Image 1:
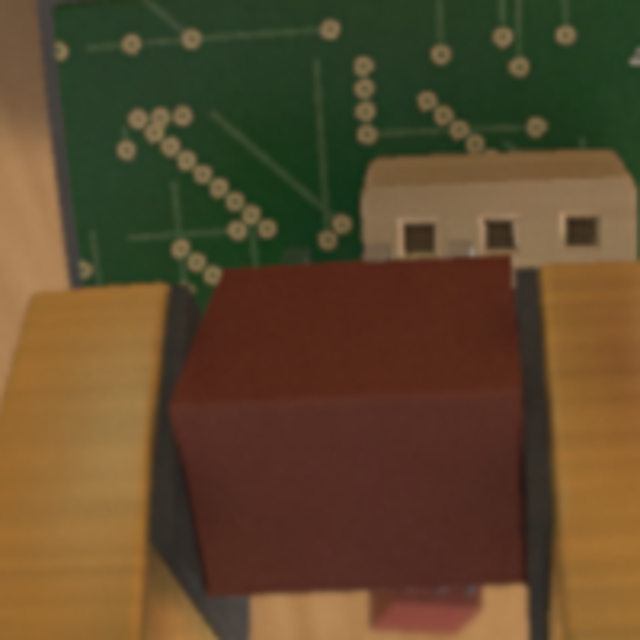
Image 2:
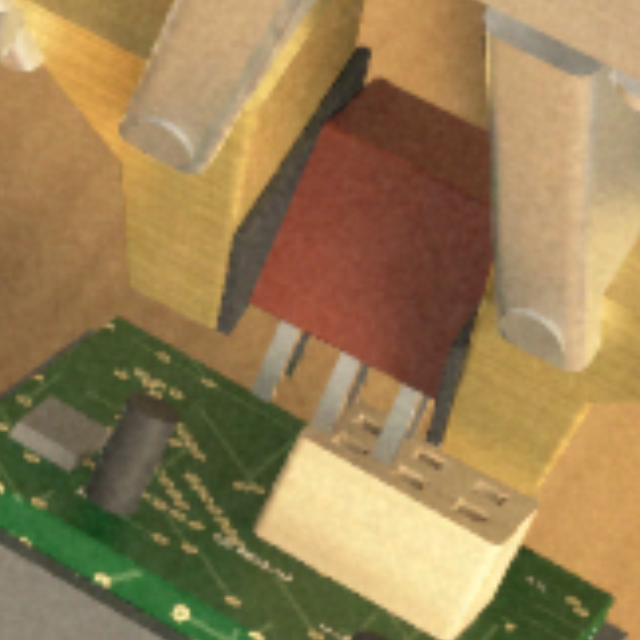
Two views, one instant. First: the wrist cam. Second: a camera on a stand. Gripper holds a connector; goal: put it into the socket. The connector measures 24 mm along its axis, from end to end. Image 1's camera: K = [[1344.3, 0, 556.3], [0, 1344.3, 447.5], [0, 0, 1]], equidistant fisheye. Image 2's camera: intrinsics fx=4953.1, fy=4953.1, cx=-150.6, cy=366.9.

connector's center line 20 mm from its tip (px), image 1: (359,460)
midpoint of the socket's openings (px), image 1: (501,274)
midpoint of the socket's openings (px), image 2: (421,468)

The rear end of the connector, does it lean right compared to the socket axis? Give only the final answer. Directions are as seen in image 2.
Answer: no

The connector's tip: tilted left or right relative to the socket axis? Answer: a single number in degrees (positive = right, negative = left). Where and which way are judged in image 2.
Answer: +2.4
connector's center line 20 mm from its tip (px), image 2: (430,190)
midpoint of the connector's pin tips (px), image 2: (334,413)

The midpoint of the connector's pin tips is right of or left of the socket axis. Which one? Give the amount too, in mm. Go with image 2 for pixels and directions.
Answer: left, 7.6 mm
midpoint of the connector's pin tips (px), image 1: (381,292)

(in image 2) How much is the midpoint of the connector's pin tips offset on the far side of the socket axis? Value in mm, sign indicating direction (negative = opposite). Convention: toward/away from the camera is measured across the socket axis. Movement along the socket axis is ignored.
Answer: +0.5

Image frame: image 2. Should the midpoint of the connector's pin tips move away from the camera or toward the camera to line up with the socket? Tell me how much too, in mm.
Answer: toward, 0.5 mm
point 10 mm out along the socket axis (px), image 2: (478,356)

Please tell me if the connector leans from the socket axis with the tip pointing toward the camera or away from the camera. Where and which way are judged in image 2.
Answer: away

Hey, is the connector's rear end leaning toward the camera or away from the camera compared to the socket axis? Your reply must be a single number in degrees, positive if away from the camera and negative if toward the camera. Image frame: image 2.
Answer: -6.5

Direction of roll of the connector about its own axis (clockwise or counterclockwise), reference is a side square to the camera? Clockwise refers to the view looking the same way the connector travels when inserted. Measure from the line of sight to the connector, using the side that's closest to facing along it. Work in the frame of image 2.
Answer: clockwise
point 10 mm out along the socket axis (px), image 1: (509,326)
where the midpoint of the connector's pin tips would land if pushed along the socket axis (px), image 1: (382,289)

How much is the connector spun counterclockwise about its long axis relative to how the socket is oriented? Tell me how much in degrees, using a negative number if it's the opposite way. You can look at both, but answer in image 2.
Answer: +0.6
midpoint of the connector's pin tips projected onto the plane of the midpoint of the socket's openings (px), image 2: (330,420)

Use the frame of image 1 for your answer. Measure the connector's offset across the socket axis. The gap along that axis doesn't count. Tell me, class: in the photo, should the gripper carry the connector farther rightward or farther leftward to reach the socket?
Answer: It should carry it farther rightward.
